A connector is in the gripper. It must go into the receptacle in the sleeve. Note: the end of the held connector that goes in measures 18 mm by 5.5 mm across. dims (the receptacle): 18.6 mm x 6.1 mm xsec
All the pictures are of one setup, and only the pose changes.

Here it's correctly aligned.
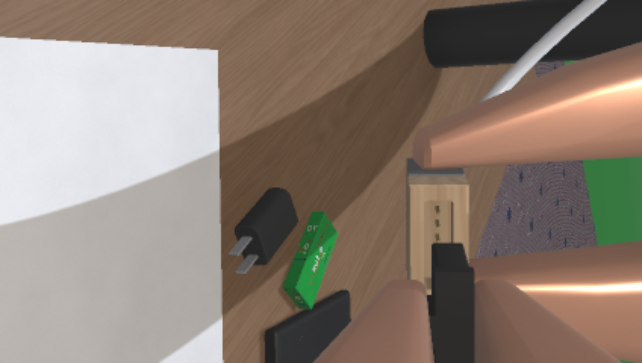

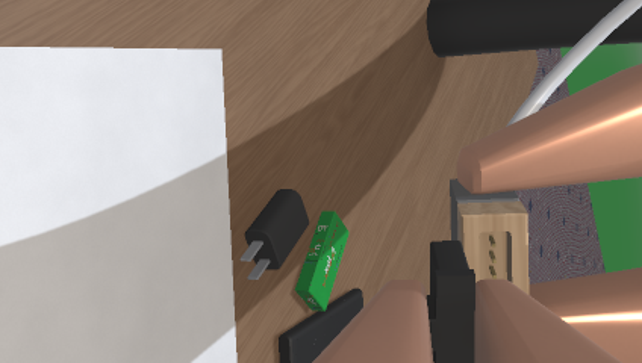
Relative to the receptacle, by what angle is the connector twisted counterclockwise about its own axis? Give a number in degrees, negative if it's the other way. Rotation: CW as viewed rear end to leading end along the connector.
-1.4
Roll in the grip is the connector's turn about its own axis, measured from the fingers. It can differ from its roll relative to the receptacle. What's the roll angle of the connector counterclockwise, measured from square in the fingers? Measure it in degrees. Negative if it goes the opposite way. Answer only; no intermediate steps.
-0.1
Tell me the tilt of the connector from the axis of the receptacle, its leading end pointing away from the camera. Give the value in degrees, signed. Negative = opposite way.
-2.5
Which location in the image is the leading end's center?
(445, 289)

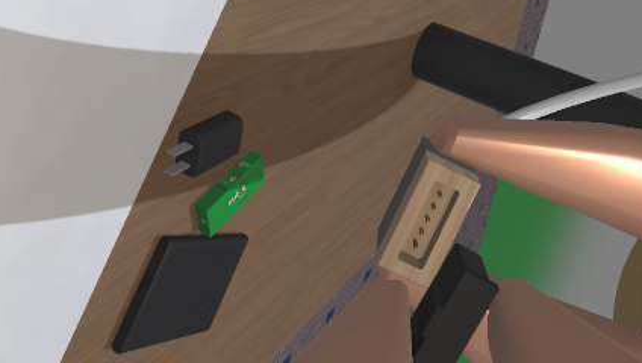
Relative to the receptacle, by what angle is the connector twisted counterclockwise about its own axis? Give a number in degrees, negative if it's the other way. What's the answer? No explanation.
-4.5
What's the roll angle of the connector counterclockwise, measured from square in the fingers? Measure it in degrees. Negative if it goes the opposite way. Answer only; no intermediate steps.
-30.5
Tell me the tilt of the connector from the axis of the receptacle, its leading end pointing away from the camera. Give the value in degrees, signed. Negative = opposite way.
-0.2
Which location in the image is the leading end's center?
(443, 292)
